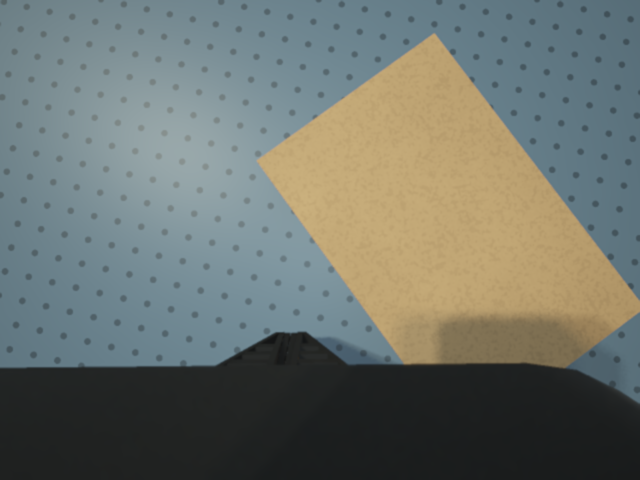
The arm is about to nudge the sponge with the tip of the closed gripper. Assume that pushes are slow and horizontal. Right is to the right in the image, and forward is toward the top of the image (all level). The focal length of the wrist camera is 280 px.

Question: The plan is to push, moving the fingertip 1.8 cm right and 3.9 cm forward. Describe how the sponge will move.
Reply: It slides, and turns clockwise by about 20° (seen from above).

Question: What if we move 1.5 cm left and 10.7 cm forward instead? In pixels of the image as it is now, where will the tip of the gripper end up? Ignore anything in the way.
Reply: [249, 25]

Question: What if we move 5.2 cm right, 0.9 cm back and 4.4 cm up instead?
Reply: [565, 472]
